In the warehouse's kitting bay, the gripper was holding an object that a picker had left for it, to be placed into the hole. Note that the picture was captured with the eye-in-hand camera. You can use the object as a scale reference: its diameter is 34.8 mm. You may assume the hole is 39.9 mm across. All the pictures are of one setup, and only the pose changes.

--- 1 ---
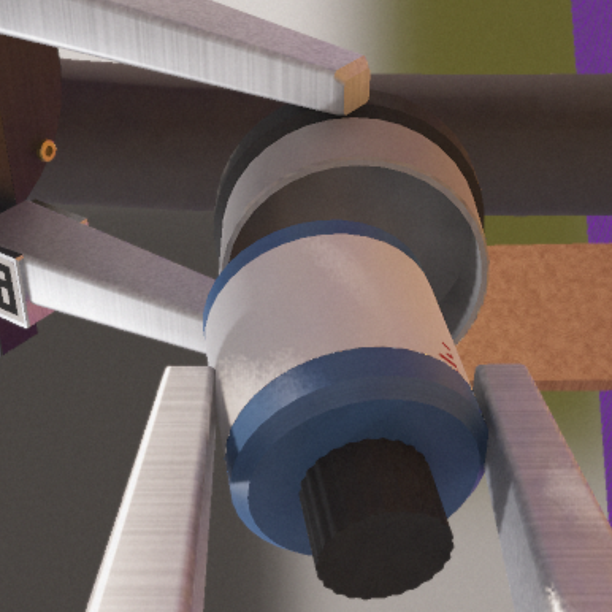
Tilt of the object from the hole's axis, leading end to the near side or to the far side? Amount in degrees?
Near side, 8.1°
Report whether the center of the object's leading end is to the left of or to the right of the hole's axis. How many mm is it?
Left, 6.4 mm
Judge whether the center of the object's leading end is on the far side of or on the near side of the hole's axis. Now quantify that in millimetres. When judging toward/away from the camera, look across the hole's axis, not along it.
0.0 mm
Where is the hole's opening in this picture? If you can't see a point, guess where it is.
(353, 283)
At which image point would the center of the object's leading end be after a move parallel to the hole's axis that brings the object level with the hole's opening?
(313, 286)

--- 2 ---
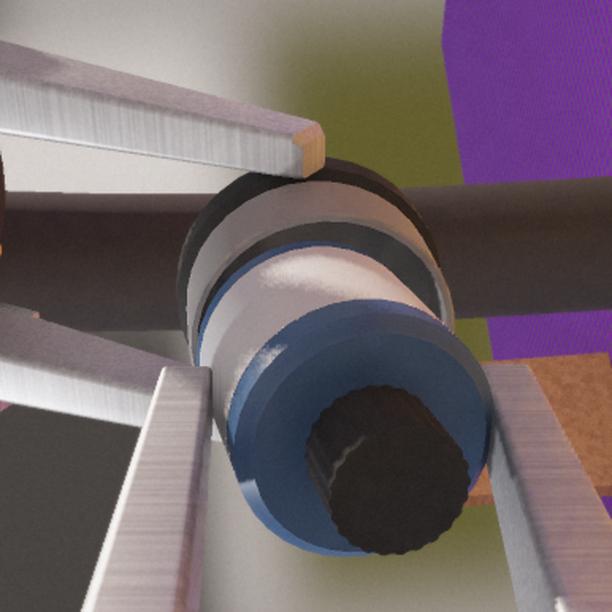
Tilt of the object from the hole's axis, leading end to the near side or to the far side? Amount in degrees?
Far side, 4.2°
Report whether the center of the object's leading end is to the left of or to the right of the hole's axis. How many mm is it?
Left, 2.9 mm
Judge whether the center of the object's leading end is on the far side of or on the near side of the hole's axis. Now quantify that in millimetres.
Near side, 1.3 mm
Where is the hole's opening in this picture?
(322, 340)
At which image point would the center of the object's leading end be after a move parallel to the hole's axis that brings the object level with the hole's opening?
(303, 338)

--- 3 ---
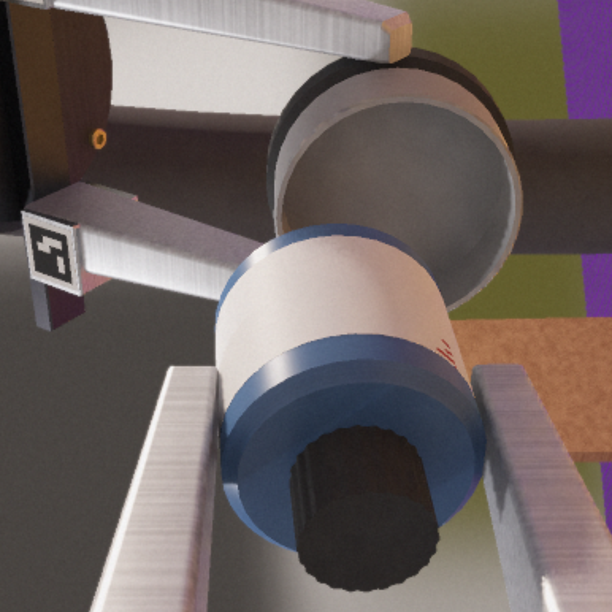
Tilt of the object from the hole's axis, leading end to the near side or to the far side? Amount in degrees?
Near side, 6.4°
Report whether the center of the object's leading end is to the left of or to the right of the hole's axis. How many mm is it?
Left, 13.5 mm
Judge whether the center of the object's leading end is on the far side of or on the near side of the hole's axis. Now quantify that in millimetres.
Far side, 2.7 mm
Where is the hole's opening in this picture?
(397, 217)
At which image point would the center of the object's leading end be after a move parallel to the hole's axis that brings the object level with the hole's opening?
(322, 244)

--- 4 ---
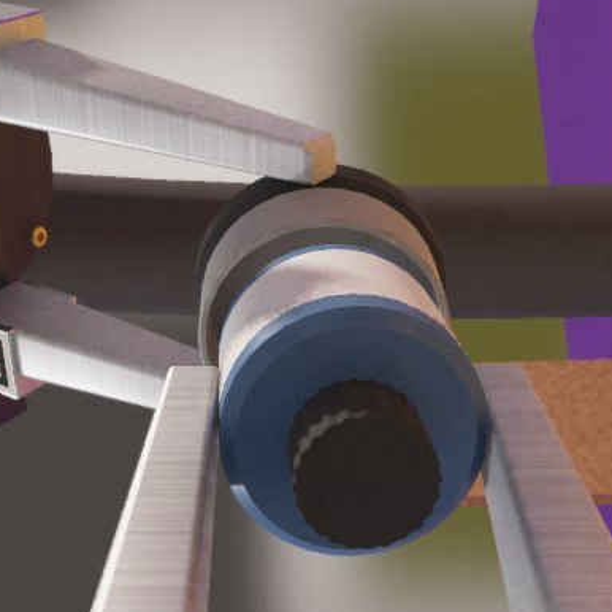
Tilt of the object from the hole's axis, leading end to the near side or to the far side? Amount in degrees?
Far side, 9.3°
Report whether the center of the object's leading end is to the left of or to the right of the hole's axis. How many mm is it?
Right, 0.7 mm
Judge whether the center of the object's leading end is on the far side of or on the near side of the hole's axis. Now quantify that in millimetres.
Near side, 4.3 mm
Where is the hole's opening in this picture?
(324, 338)
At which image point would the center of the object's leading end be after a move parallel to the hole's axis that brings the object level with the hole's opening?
(325, 314)
